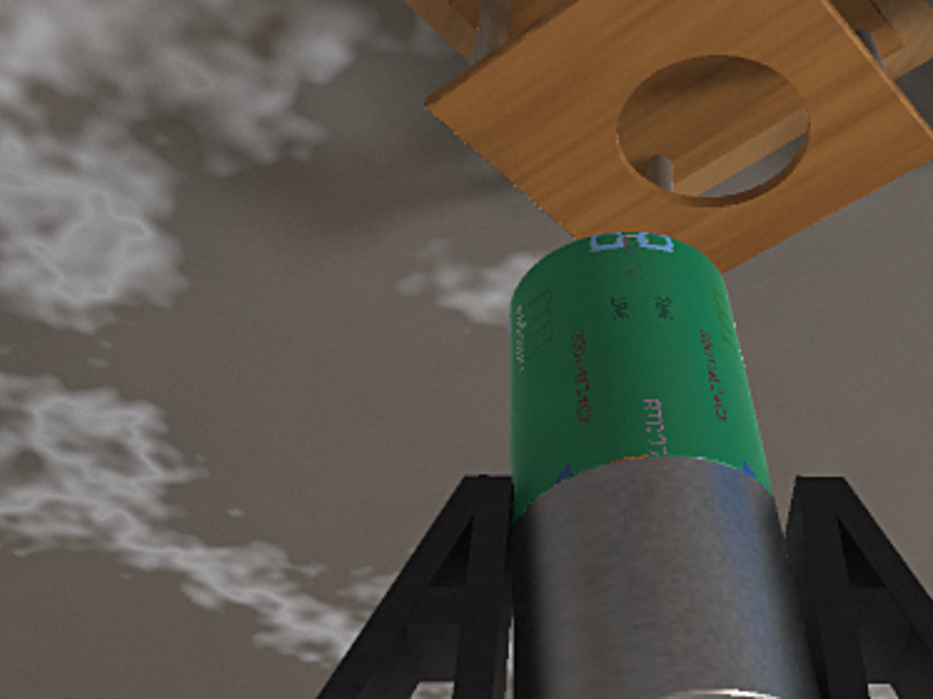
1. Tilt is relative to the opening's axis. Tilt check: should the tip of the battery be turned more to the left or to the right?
right
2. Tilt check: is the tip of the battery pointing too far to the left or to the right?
left
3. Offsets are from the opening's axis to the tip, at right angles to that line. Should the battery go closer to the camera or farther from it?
Farther
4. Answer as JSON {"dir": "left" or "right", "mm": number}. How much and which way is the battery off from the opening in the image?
{"dir": "left", "mm": 13.6}
